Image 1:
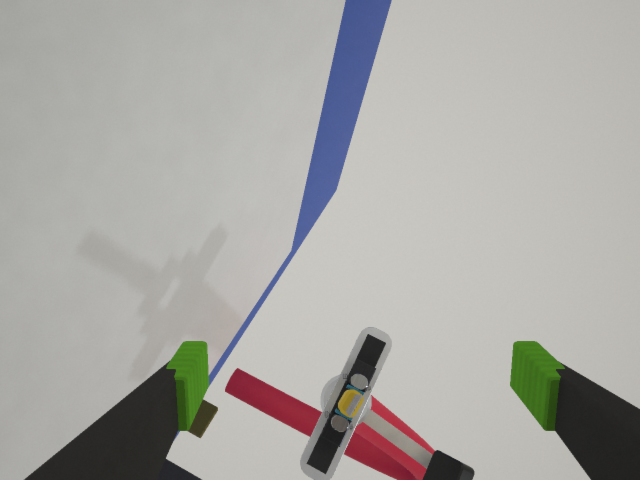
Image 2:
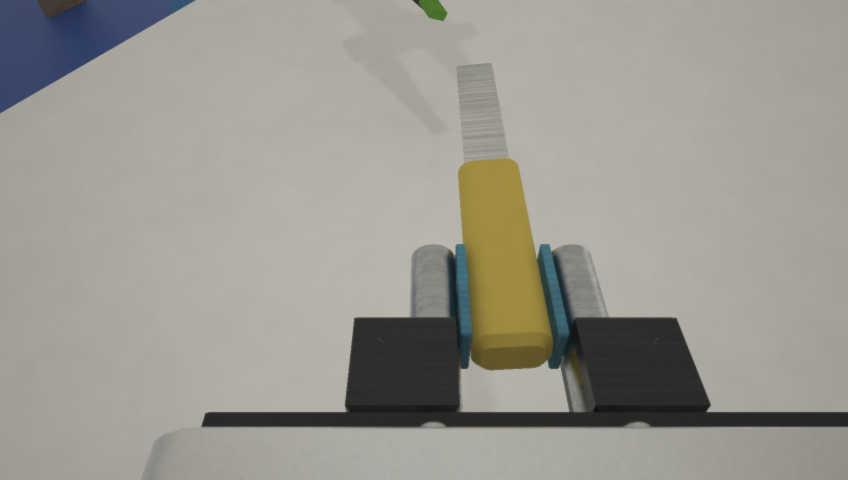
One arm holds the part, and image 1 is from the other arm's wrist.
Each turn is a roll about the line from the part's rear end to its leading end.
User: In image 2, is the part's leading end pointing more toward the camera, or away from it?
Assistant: Away
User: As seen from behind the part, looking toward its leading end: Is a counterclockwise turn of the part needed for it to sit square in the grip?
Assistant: No
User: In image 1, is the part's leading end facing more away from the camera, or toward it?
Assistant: Toward
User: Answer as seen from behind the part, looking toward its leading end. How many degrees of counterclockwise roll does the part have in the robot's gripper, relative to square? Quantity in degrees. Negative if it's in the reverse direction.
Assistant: 6
